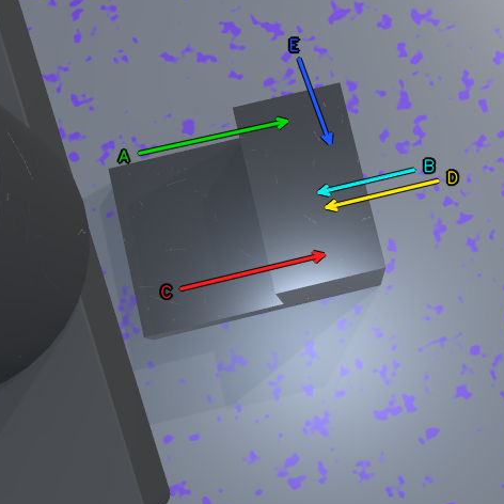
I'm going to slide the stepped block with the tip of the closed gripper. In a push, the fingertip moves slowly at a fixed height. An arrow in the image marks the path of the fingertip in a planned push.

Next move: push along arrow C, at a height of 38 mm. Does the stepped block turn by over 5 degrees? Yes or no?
Yes

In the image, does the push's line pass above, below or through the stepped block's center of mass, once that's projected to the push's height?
Below it

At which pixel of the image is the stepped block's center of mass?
(276, 213)

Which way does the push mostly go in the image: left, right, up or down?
right

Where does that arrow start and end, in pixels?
From (181, 288) to (323, 254)
